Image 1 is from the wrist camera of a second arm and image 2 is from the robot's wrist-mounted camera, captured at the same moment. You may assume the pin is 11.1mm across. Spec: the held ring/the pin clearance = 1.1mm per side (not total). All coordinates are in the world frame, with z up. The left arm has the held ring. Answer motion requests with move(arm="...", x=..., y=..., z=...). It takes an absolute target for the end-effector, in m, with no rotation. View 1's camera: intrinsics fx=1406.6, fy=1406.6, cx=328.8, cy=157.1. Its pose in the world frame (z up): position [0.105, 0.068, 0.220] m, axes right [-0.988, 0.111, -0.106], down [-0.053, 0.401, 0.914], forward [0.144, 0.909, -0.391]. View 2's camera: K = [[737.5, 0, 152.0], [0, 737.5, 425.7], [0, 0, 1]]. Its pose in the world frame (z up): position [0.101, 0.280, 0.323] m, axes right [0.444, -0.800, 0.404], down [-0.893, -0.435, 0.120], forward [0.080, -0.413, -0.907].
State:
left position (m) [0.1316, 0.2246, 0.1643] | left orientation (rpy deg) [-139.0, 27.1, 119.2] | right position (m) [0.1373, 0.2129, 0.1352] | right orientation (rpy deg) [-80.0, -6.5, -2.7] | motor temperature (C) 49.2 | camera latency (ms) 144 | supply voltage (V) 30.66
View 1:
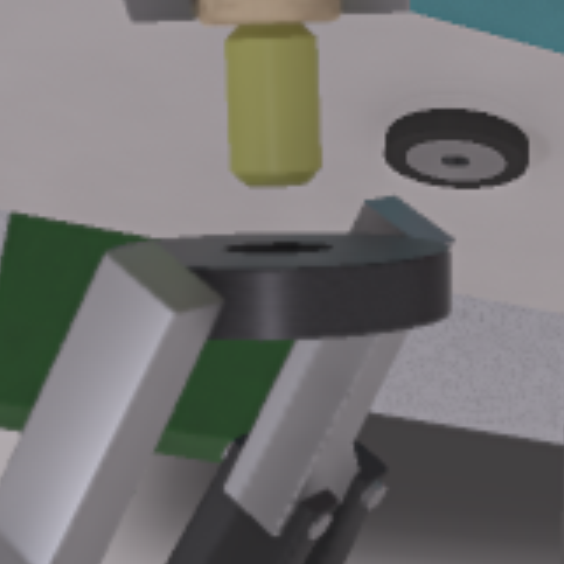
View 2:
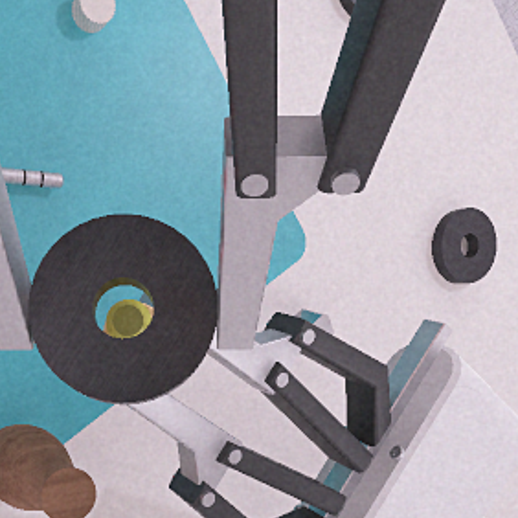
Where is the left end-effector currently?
[0.1316, 0.2246, 0.1643]
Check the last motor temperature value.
49.2 C
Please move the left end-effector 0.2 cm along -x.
move(arm="left", x=0.1296, y=0.2246, z=0.1643)
